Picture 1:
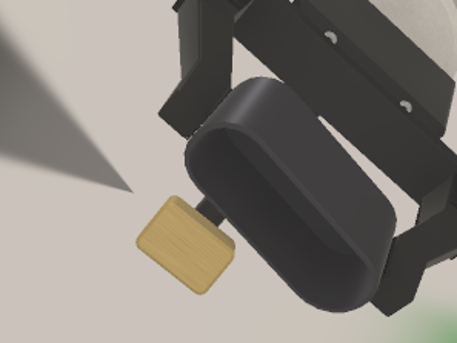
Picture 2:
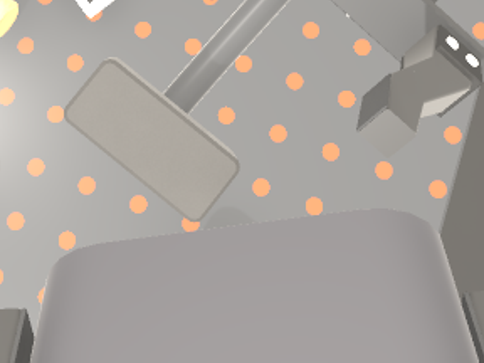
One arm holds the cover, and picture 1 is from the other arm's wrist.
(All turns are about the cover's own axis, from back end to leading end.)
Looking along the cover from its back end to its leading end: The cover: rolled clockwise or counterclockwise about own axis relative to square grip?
counterclockwise
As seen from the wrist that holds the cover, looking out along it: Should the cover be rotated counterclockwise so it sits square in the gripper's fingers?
no
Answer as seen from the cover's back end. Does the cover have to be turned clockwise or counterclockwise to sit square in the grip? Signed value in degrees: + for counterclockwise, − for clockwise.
-8
